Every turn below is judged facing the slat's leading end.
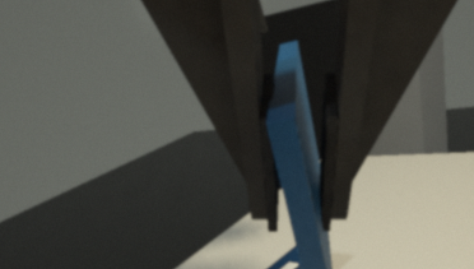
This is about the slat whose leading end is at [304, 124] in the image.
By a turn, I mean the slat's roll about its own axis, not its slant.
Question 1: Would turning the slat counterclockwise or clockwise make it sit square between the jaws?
Counterclockwise
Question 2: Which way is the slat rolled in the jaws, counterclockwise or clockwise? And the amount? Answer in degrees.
Clockwise, 11°
